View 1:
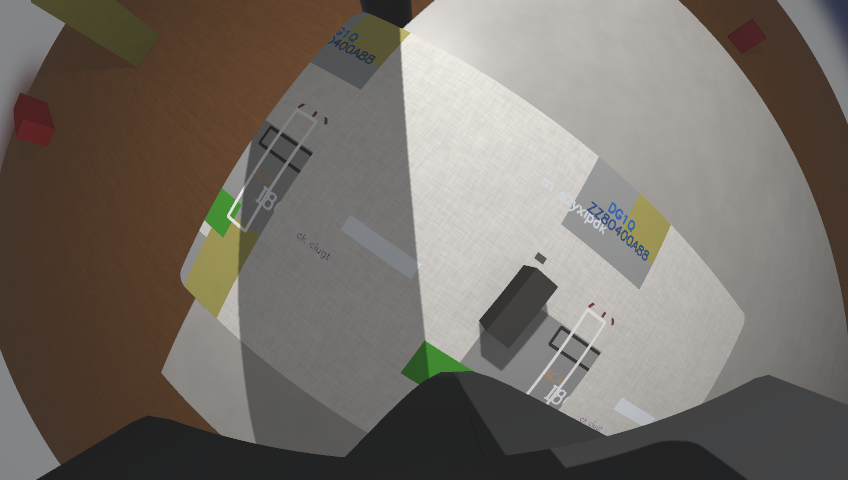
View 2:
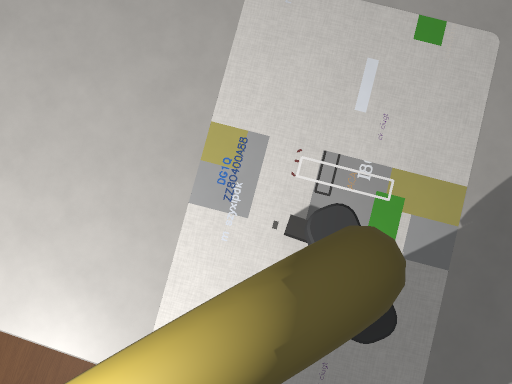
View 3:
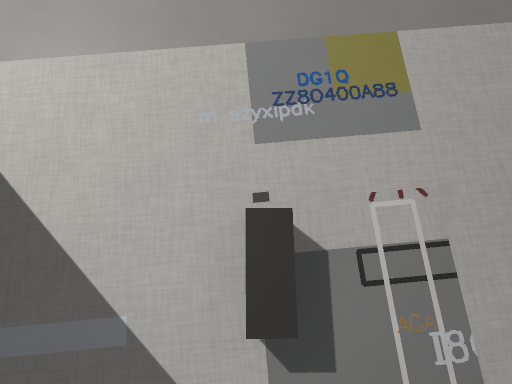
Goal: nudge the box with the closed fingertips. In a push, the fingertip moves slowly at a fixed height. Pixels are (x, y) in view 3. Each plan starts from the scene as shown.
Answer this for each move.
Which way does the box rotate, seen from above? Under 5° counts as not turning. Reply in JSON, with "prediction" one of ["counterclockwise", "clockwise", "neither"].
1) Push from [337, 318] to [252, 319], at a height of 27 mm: {"prediction": "clockwise"}
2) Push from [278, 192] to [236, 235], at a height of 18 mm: {"prediction": "counterclockwise"}
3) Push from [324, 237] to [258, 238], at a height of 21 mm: {"prediction": "counterclockwise"}
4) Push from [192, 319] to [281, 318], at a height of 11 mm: {"prediction": "counterclockwise"}
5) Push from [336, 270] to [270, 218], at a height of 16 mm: {"prediction": "counterclockwise"}
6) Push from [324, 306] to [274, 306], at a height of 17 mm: {"prediction": "clockwise"}
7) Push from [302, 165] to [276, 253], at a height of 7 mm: {"prediction": "neither"}
